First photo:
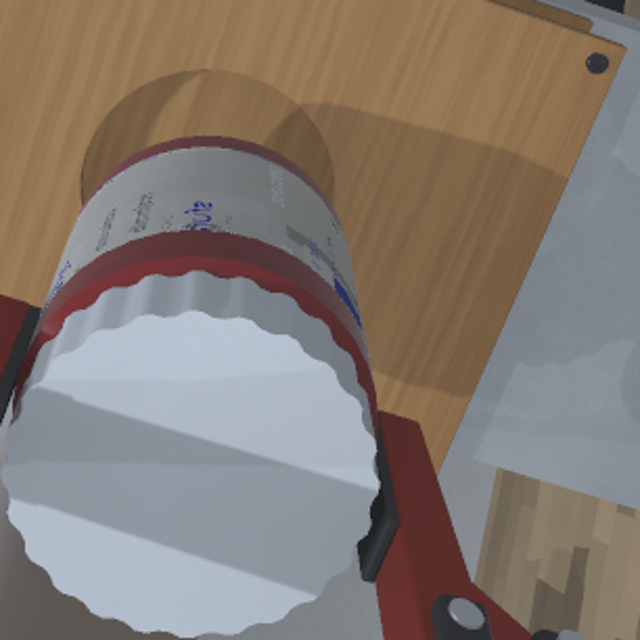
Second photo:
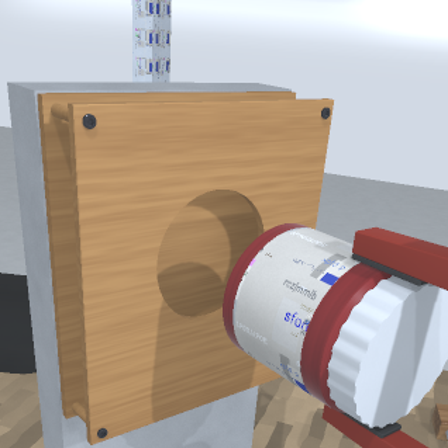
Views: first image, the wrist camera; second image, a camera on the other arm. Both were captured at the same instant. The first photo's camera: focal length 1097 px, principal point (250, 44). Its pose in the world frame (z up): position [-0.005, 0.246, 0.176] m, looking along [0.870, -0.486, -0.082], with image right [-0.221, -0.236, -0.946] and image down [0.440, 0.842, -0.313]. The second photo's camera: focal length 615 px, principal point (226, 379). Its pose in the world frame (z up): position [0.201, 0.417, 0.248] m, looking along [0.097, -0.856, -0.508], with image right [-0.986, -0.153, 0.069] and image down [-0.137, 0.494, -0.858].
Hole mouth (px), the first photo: (208, 192)
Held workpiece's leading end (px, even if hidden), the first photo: (208, 263)
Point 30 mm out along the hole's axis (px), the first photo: (202, 246)
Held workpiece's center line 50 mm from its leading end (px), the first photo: (197, 403)
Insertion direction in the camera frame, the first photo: [0.00, -0.26, 0.97]
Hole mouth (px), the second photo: (213, 257)
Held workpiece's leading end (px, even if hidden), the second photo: (273, 289)
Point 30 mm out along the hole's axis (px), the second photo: (256, 279)
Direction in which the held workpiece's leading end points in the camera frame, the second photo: [-0.61, -0.44, 0.66]
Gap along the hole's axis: 40 mm
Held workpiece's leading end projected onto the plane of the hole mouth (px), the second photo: (215, 259)
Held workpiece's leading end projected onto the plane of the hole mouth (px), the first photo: (215, 188)
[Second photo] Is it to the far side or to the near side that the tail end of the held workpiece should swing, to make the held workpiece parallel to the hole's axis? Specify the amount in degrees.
0°
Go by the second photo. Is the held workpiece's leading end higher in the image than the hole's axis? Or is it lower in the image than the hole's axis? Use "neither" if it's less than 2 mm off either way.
neither
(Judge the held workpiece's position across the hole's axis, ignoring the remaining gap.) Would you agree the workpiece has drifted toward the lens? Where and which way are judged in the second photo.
No
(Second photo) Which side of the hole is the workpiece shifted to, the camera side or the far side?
The far side, 2 mm.
